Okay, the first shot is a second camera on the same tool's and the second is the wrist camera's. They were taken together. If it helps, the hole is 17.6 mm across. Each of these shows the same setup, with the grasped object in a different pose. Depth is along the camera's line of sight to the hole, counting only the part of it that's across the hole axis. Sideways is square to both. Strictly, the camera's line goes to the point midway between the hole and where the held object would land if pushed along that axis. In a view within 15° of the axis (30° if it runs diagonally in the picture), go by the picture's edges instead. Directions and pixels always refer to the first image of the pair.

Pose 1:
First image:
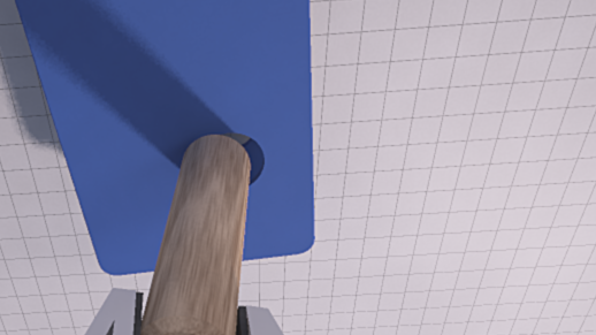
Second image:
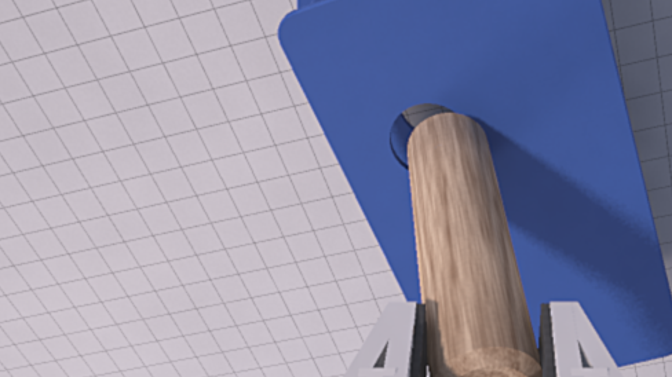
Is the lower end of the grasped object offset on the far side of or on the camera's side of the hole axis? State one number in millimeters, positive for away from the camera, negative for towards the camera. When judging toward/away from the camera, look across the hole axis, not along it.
-1.3

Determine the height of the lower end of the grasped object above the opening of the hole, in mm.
1.1

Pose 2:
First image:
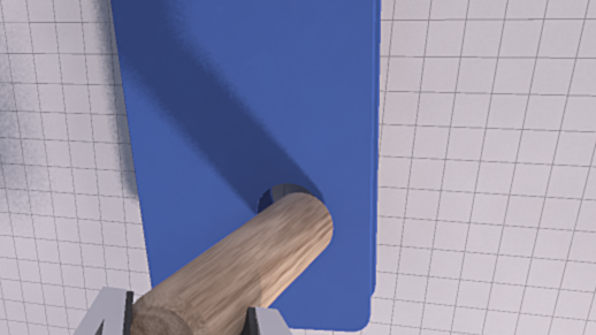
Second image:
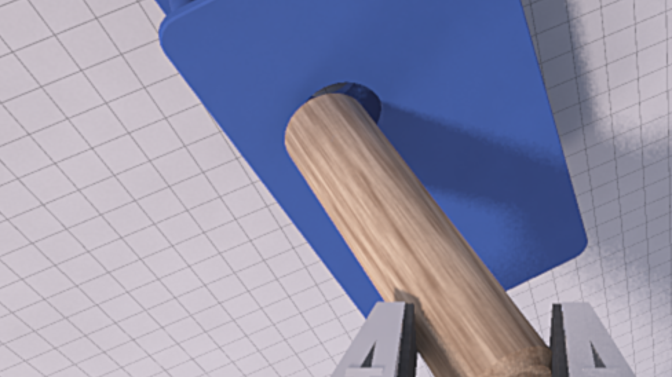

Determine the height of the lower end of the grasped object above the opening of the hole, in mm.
1.3

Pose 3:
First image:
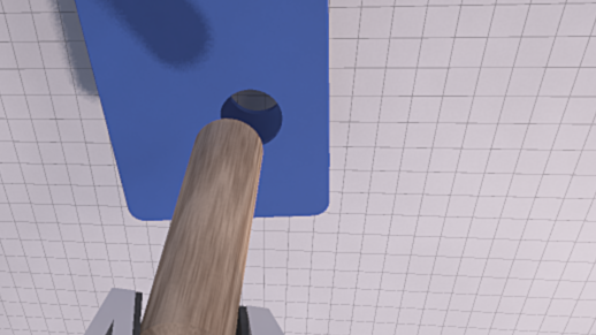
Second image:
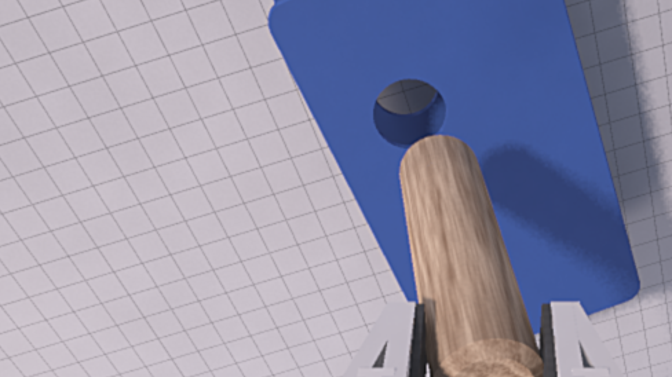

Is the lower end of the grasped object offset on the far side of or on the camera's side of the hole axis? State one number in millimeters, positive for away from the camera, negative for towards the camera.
-3.7

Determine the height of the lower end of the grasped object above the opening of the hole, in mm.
22.0

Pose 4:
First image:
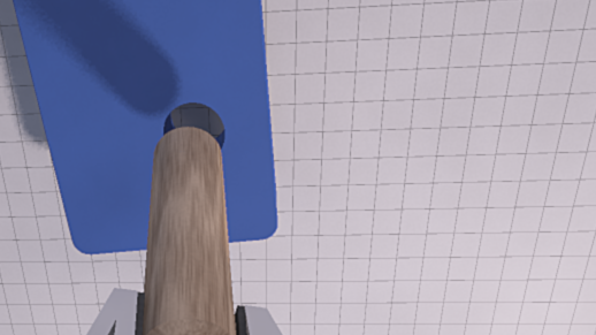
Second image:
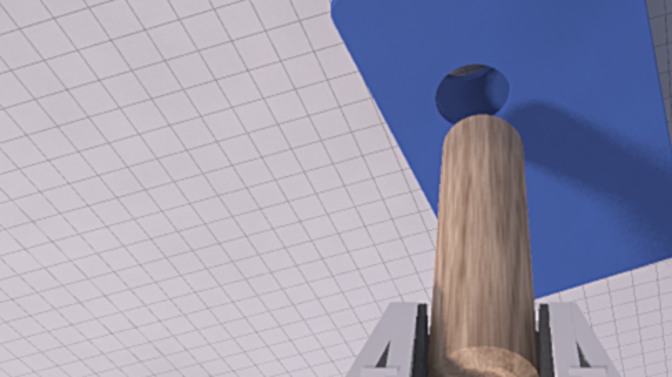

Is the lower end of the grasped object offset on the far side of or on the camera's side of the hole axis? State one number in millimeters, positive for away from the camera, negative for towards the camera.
0.0

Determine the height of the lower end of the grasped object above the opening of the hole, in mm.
17.9

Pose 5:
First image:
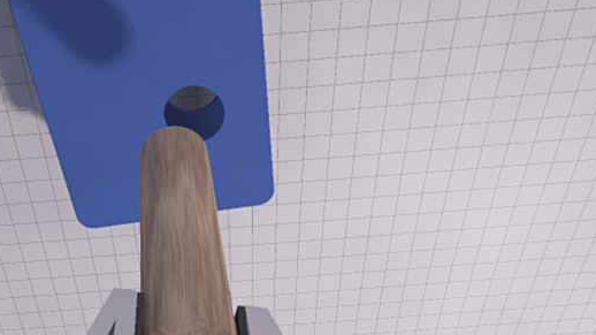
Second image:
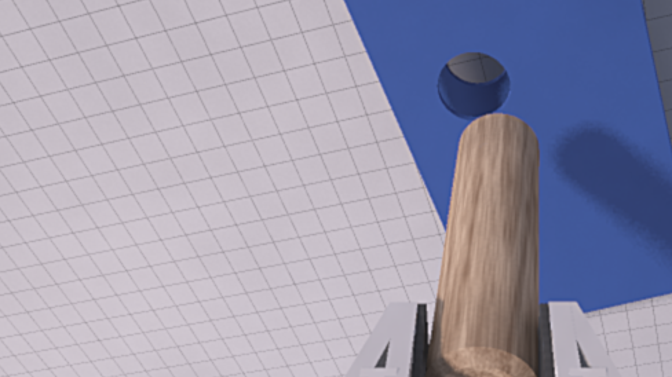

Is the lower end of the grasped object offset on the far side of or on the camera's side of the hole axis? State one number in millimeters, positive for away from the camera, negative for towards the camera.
-2.6

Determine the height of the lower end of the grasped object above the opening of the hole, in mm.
25.9

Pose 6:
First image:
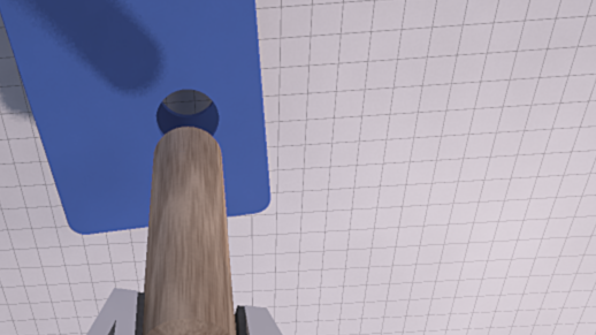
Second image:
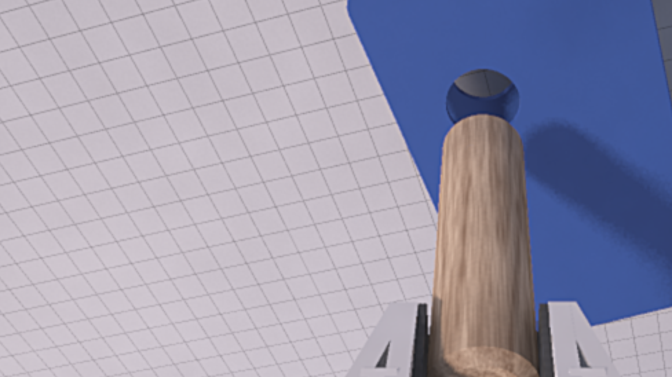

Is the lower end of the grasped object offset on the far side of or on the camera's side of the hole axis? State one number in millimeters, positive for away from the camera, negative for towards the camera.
0.0

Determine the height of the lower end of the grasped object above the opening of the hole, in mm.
19.9
